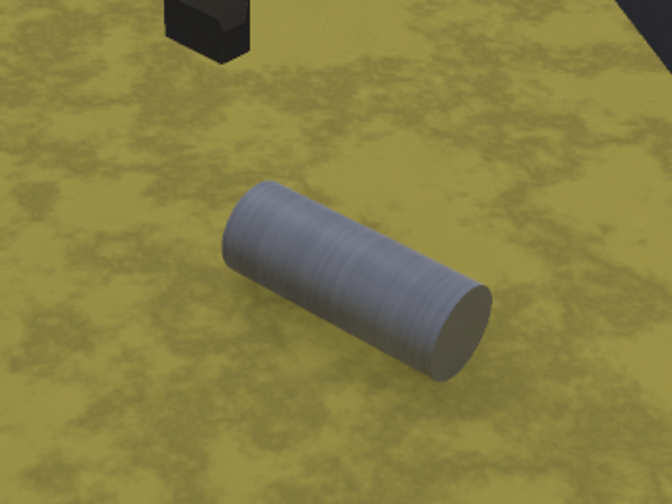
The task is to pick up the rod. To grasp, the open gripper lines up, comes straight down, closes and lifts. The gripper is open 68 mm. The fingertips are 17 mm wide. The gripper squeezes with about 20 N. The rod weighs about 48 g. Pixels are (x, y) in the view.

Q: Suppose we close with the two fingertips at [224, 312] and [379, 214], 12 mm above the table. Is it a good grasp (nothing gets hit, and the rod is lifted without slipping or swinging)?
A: Yes.
